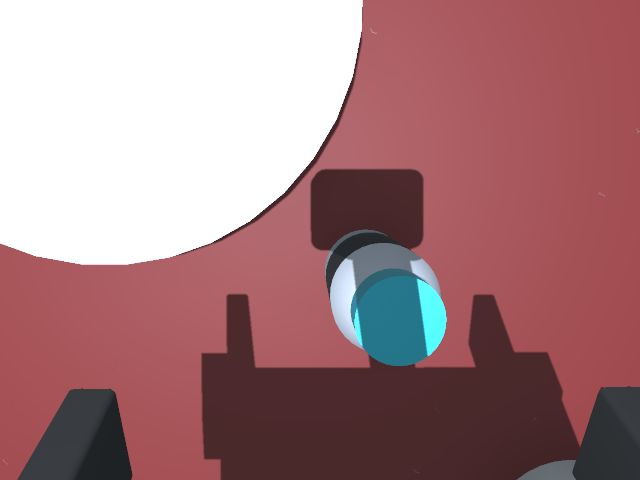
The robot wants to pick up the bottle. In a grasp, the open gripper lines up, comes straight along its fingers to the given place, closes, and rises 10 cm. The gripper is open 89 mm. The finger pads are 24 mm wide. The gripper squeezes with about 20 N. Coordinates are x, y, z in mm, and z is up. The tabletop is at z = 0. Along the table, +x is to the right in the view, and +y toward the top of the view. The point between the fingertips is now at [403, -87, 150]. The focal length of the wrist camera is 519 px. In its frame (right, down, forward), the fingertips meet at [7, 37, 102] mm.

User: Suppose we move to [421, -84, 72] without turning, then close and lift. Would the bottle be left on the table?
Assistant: No
